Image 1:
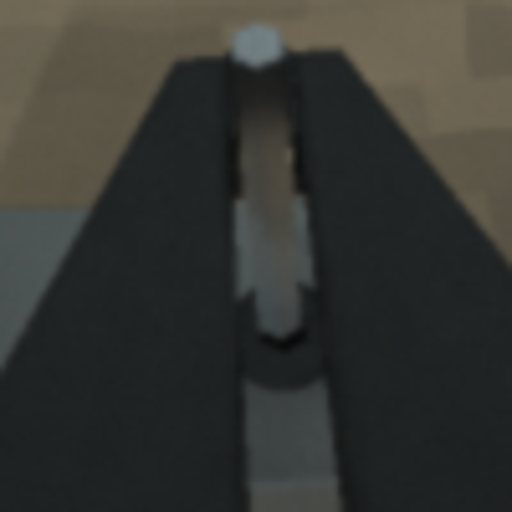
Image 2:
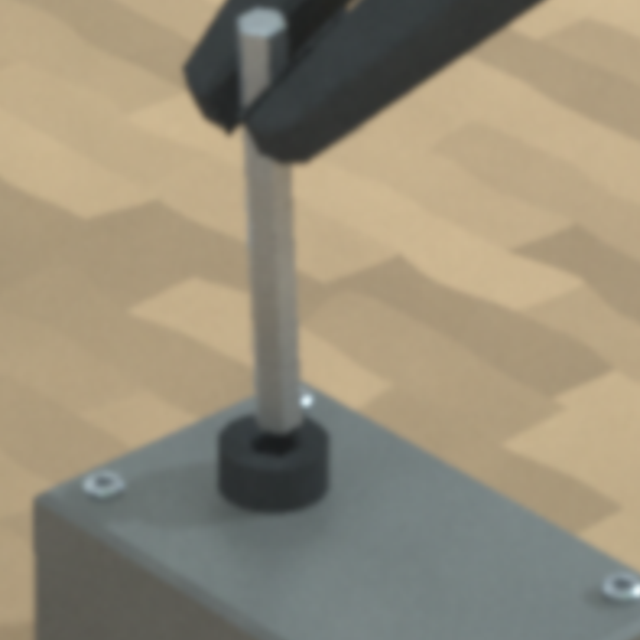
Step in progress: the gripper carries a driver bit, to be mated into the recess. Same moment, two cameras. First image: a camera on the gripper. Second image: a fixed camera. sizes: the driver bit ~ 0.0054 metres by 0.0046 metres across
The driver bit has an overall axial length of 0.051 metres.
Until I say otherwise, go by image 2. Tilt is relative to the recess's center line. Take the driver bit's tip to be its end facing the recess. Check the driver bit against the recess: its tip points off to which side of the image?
Right

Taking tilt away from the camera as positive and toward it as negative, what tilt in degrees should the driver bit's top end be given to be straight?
+6°

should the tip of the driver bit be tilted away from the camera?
no
